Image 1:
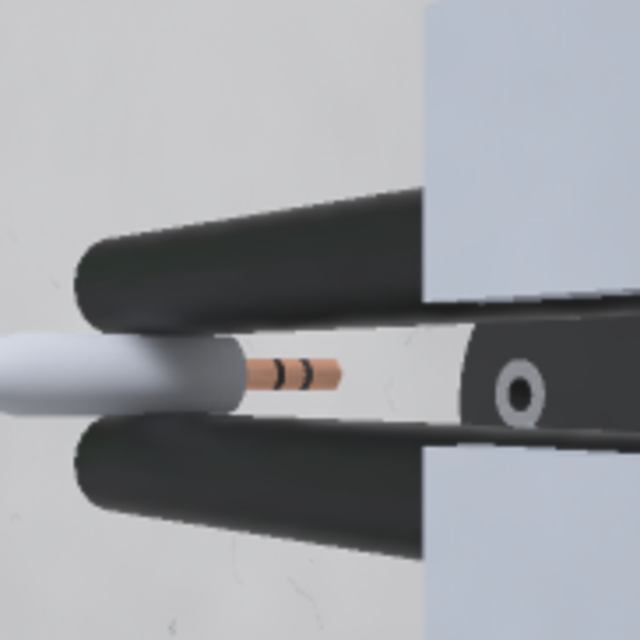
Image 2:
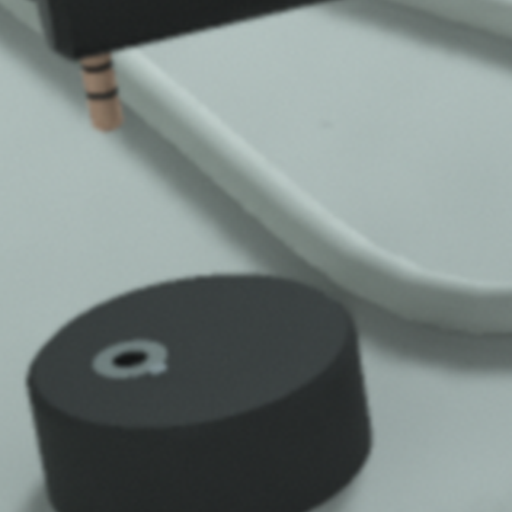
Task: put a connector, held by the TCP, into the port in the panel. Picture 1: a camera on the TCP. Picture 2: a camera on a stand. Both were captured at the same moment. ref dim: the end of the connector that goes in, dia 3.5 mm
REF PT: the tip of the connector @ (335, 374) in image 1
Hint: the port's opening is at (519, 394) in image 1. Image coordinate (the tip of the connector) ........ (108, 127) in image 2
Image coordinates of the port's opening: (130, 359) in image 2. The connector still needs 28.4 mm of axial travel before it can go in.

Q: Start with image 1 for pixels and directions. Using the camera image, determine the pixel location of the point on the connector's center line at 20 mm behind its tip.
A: (176, 374)
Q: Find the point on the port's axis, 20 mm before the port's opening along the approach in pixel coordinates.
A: (383, 395)
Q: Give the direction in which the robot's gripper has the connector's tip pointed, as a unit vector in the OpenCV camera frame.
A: [0.89, -0.01, 0.45]
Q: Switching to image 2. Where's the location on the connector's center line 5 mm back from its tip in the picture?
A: (101, 88)
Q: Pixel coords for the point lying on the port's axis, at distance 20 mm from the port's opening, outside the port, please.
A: (102, 207)
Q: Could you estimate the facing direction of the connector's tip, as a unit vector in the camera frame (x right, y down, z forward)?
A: [0.03, 0.90, 0.44]
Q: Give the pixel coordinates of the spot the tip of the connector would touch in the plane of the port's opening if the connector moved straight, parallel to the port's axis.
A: (147, 344)
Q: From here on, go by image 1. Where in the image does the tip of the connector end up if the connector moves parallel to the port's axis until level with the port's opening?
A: (535, 374)
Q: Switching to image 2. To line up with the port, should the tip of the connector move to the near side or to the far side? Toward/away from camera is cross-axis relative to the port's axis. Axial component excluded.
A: Near side
